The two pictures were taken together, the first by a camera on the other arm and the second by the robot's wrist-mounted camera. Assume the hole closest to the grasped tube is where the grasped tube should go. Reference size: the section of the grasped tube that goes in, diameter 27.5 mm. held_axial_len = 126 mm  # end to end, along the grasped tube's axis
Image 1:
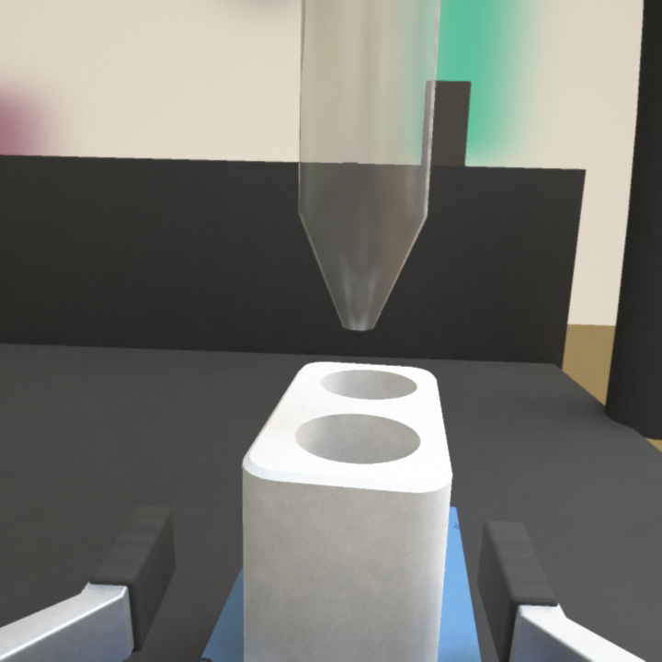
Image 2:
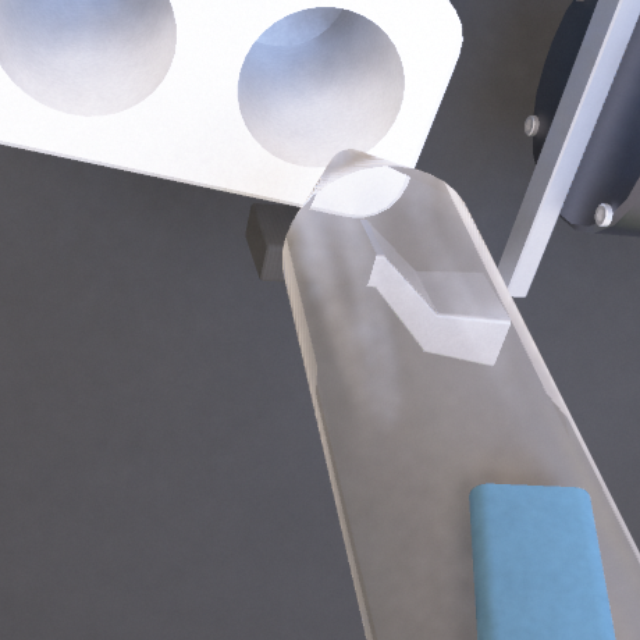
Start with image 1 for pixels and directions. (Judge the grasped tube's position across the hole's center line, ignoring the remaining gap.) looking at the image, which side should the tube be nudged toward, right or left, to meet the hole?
right
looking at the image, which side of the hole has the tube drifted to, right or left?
left
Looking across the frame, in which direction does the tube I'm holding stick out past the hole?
To the left.
